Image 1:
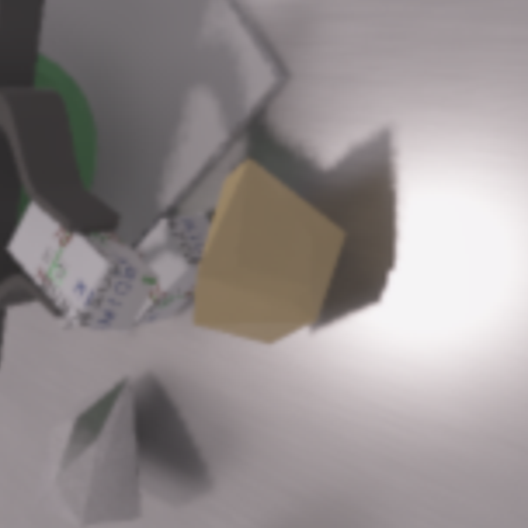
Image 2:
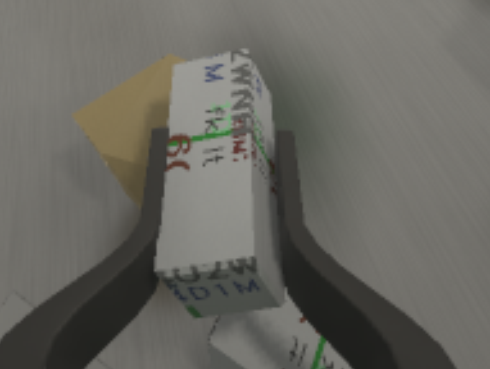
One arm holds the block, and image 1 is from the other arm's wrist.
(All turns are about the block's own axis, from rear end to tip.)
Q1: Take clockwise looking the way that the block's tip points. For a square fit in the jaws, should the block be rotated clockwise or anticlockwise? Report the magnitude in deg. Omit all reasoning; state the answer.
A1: 20° clockwise
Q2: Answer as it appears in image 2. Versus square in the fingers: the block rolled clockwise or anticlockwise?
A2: anticlockwise
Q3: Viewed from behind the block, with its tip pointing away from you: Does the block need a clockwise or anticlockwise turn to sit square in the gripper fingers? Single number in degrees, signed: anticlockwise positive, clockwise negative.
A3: -20
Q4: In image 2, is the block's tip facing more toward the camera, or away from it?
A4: away
